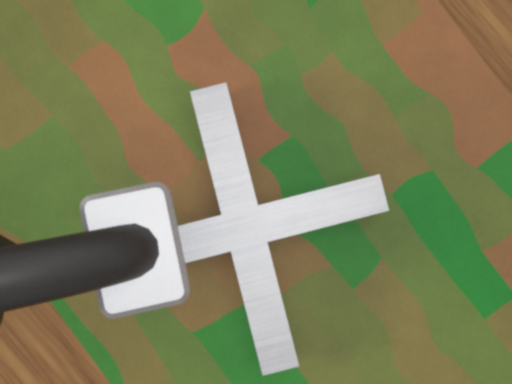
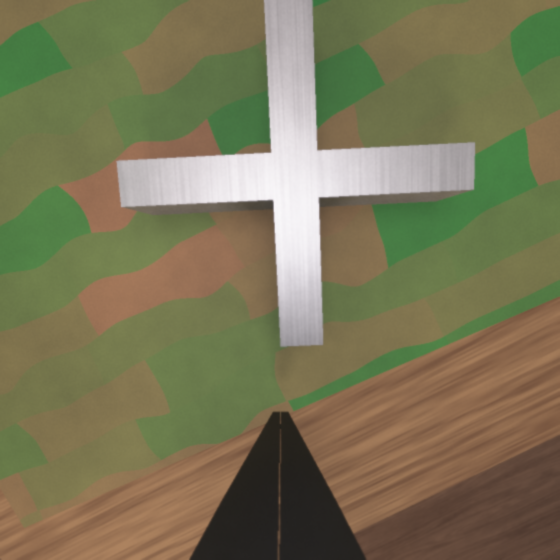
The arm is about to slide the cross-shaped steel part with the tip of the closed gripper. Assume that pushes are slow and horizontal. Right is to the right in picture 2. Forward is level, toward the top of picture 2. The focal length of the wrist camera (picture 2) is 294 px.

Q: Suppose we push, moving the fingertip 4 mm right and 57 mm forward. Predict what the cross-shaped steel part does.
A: It slides along with almost no turn.

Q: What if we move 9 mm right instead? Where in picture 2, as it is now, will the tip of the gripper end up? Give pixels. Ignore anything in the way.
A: [299, 419]

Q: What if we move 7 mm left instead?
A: [265, 419]

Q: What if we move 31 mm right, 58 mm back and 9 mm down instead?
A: [340, 517]
